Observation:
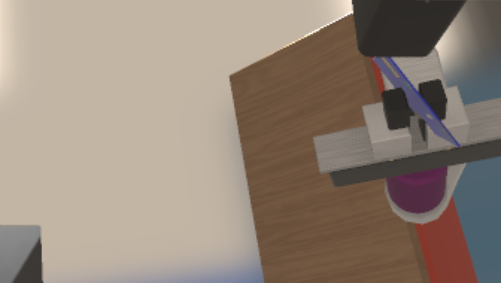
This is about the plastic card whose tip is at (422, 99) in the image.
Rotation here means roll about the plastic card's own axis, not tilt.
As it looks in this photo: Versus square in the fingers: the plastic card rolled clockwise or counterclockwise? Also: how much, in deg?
counterclockwise, 23.8°

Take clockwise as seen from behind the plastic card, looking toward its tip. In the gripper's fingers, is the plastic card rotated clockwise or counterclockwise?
clockwise
